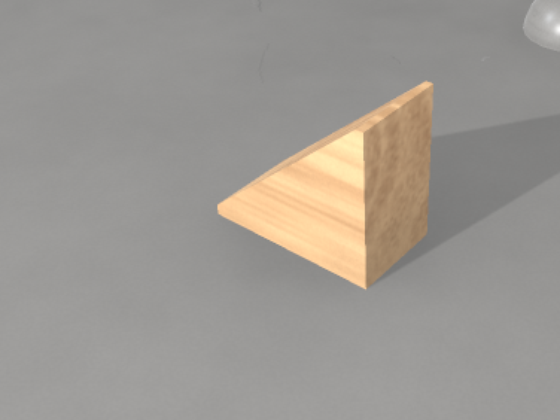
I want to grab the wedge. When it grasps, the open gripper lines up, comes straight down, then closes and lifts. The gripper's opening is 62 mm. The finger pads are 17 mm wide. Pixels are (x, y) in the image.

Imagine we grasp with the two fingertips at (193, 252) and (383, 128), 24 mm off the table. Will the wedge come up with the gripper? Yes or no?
Yes
